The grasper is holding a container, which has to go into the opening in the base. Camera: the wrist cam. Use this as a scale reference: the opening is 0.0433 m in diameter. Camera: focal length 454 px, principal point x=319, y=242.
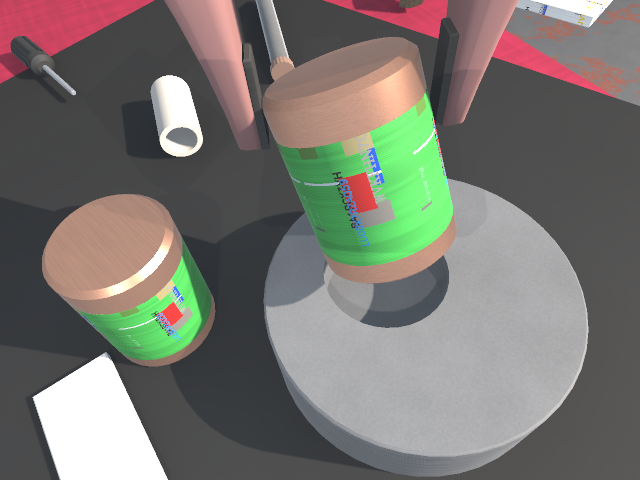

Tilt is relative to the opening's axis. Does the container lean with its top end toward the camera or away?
away
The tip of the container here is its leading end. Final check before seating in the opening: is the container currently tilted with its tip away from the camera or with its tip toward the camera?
It is tilted with its tip 16.7° toward the camera.
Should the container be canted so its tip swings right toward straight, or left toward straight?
Left
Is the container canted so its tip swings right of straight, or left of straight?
Right
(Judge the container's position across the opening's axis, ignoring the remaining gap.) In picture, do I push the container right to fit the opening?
No
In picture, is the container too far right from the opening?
Yes
